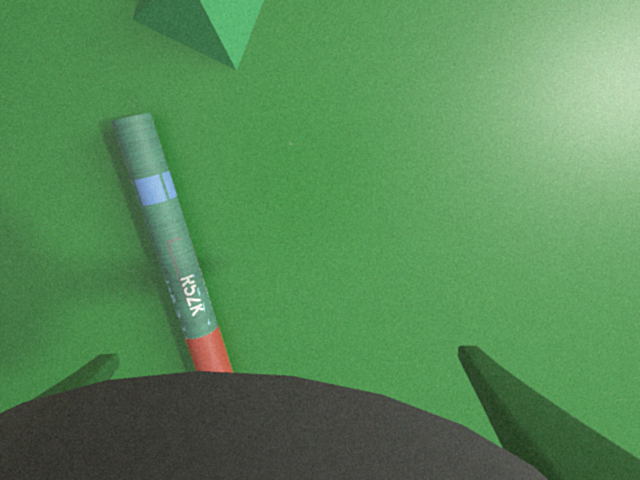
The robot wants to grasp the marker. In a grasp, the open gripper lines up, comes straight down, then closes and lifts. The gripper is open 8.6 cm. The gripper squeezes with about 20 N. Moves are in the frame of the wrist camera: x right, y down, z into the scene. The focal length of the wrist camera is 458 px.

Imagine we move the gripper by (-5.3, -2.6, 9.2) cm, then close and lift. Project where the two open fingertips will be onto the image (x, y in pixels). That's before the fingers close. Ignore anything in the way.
(90, 250) and (279, 245)

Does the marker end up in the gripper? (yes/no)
yes
